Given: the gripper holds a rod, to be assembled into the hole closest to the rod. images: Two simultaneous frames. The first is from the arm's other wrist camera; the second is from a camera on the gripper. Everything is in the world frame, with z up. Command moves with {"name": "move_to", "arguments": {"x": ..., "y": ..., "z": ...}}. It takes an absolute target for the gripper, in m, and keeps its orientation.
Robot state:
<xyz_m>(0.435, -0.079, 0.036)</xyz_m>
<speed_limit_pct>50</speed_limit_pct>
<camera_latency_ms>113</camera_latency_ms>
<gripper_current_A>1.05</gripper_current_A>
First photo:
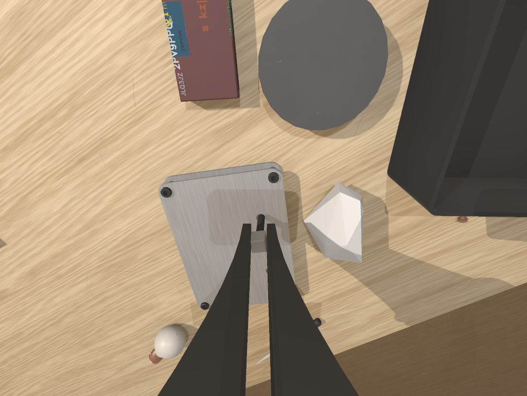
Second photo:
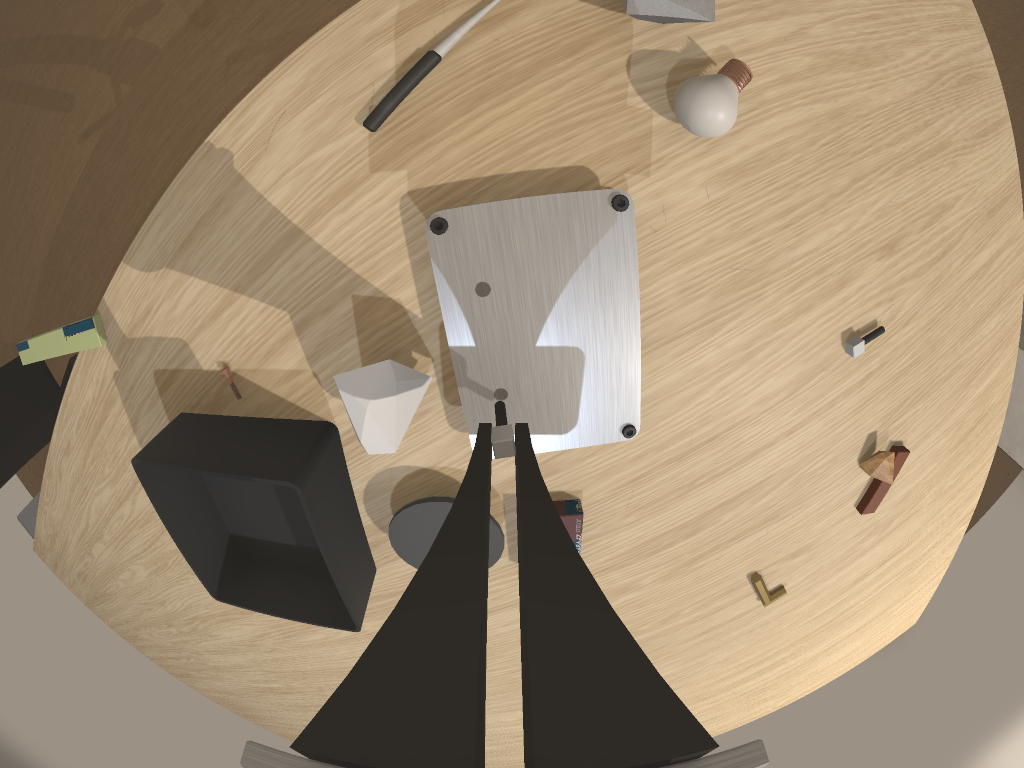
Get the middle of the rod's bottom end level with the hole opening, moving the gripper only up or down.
{"name": "move_to", "arguments": {"x": 0.435, "y": -0.079, "z": 0.032}}

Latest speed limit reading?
50%
